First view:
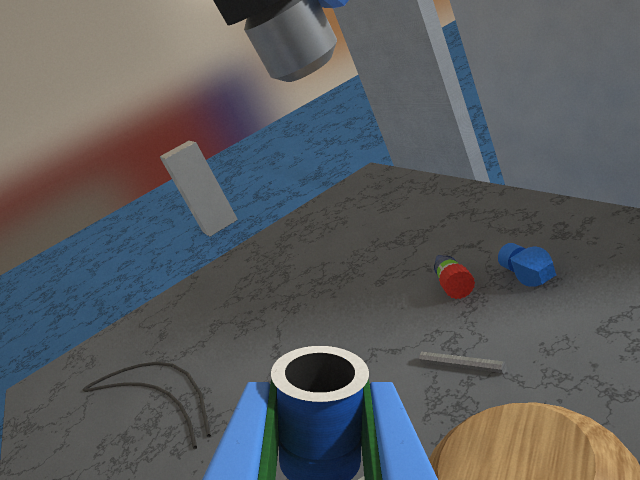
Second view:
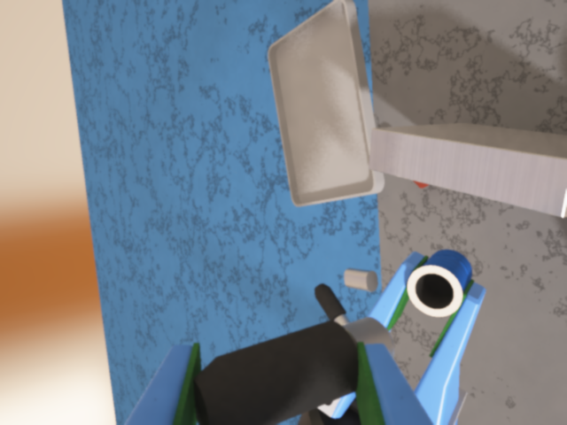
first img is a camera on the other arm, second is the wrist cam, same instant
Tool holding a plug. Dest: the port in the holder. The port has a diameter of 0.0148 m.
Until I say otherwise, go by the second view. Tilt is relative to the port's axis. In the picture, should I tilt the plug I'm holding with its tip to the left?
Yes
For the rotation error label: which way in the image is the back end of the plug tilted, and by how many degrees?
Left, 29°
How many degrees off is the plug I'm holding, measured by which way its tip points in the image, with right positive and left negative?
29°
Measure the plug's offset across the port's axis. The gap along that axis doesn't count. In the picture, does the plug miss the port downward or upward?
It misses upward in the picture.
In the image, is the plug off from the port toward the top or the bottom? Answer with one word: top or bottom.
top
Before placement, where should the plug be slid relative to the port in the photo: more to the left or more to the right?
It should be slid more to the left.
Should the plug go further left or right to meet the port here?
left
